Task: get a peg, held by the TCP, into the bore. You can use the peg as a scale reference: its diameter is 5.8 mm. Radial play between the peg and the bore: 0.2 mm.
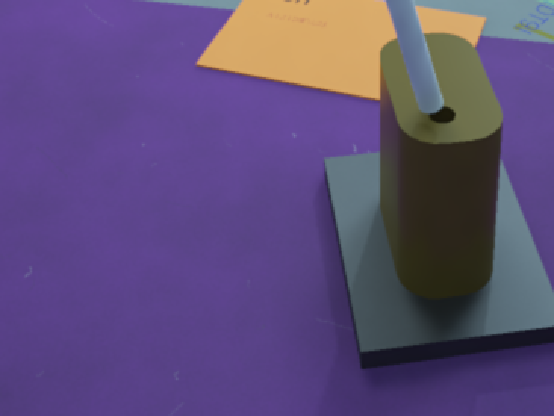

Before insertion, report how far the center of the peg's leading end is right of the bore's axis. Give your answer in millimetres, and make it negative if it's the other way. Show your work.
Tip at [431, 104], bore at [442, 114]
Gap along the axis ≈ 2.7 mm
Pushed straight in, it lands at [430, 113]
Its miss has a component of 11.3 px left
Scale that way ≈ 4.32 px/mm
Offset = 11.3 / 4.32 = 2.6 mm
=> -2.6
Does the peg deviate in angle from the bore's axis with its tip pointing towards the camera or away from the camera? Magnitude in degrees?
8° away
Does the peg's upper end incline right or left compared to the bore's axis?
left
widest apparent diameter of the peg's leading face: 25 px
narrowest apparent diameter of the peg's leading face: 18 px
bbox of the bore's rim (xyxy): [428, 106, 455, 123]
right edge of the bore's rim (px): [455, 115]
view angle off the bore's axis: 51°
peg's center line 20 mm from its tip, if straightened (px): [432, 33]
